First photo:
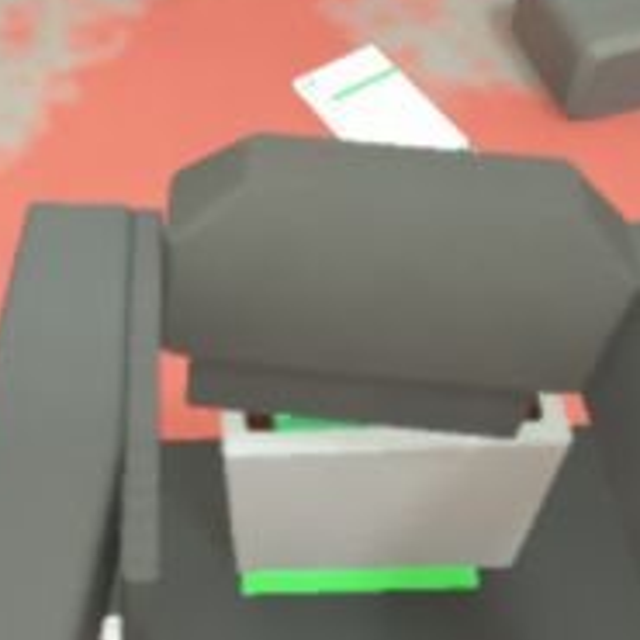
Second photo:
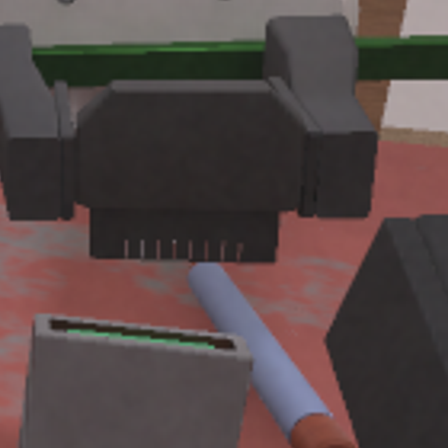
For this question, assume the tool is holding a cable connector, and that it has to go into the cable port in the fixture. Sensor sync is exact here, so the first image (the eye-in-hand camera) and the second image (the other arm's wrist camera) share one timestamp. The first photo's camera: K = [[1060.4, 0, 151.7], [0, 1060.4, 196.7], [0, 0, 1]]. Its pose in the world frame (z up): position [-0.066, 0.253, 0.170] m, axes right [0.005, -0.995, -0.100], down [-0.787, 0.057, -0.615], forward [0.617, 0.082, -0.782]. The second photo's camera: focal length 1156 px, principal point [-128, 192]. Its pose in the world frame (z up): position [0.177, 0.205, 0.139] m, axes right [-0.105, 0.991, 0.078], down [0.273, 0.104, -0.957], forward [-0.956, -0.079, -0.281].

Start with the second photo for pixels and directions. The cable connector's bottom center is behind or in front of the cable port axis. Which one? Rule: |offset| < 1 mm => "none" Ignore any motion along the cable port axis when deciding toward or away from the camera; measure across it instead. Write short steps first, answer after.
The second photo: bottom at [181, 255], cable port at [141, 334]
The first photo: bottom at [348, 403], cable port at [390, 404]
Let g be the gap along the axis, d the offset away from the second photo's camera, and s the offset to the right in the second photo
s ≈ 4.5 mm
In the second photo it looks 14.7 mm out along the axis: 0.93 g + 0.37 d = 14.7
In the first photo it looks -0.7 mm out along the axis: 0.46 g - 0.88 d - 0.08 s = -0.7
Solving: g = 13.0 mm, d = 7.2 mm
Final answer: Behind
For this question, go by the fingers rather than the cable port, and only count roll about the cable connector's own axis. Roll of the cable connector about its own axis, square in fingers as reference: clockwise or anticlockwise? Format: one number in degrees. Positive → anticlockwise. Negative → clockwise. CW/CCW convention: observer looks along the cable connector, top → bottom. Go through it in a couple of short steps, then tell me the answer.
Across its bottom, its midline runs from [89, 252] to [275, 259]
Square in the fingers, that would run from [90, 256] to [273, 255]
So it's rolled about 5° clockwise
Final answer: -5
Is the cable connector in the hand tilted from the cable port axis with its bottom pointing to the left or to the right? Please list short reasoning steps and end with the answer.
Bottom at [181, 255]
30 mm back along its center line: [188, 91]
If it were straight, that would be at [208, 87]
The difference has a component of 18.8 px to the left
At about 6.22 px/mm, that's 18.8 / 6.22 = 3.0 mm
Its top leans asin(3.0 / 30) = 6° that way, so its bottom points to the right
Final answer: Right
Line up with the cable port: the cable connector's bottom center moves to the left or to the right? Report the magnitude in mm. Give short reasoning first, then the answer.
Bottom at [181, 255], cable port at [141, 334]
Gap along the axis ≈ 13.0 mm
Pushed straight in, it lands at [169, 324]
Its miss has a component of 26.7 px to the right
Scale that way ≈ 5.88 px/mm
Offset = 26.7 / 5.88 = 4.5 mm
Final answer: Left, 4.5 mm
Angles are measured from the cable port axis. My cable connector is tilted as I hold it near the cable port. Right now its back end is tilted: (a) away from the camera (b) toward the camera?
b
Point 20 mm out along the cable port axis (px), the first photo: [406, 306]
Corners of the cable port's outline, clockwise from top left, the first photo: [242, 388], [534, 376], [545, 421], [244, 433]
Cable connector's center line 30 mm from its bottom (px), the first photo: [410, 181]
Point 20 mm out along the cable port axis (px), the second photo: [158, 225]
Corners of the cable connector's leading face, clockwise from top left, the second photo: [90, 247], [273, 252], [276, 265], [89, 258]
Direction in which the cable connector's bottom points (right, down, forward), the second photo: [0.06, 0.93, 0.38]
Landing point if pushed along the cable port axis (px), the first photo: [342, 460]
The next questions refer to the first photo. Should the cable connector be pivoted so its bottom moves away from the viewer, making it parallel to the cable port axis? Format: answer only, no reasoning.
Yes
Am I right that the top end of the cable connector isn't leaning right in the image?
No
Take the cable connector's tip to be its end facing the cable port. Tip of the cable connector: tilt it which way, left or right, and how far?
5° to the right
